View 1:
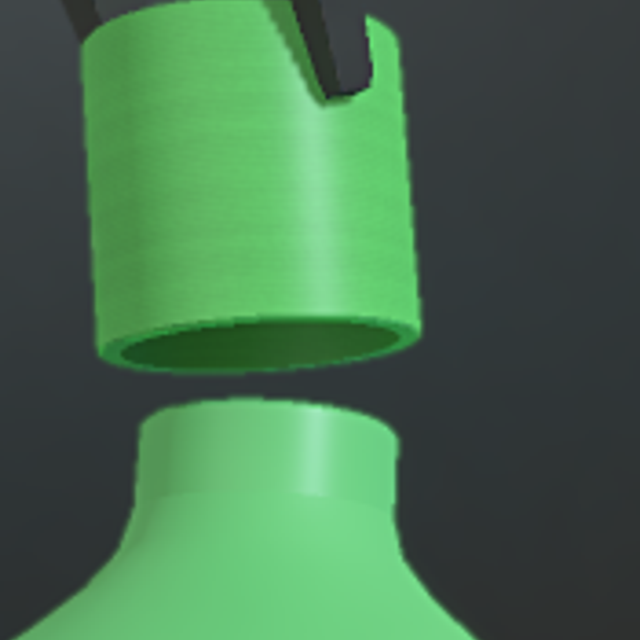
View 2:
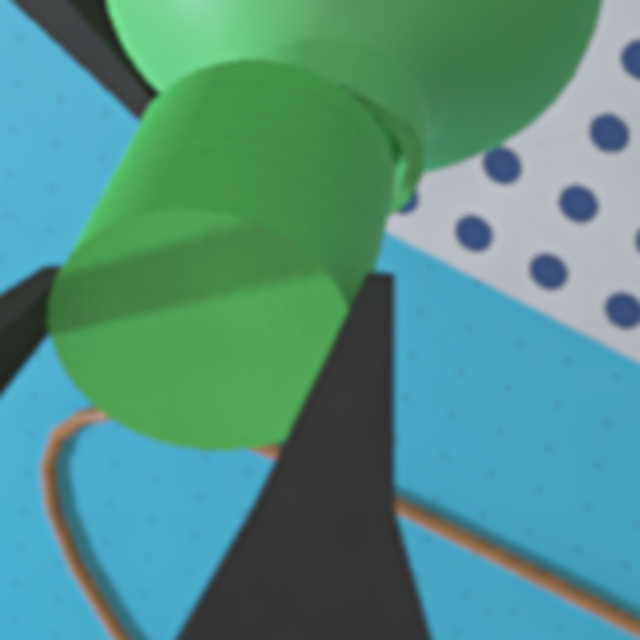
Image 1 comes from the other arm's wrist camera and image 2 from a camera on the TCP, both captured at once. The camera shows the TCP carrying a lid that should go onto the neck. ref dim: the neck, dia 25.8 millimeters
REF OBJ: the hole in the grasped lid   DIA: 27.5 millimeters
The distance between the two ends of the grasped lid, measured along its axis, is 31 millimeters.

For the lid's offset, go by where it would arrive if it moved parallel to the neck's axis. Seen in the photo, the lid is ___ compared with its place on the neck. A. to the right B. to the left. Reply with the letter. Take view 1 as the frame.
B
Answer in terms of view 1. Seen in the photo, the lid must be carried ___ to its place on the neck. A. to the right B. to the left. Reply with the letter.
A
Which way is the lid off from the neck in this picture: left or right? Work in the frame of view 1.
left
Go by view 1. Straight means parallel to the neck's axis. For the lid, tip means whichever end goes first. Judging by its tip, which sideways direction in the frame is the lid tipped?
Right
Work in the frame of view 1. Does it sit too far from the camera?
No.
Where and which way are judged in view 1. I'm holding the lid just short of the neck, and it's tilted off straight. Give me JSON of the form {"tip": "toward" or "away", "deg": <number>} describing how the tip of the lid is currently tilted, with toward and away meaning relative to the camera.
{"tip": "away", "deg": 7}
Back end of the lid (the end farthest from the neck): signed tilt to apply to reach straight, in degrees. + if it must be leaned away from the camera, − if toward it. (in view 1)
7°
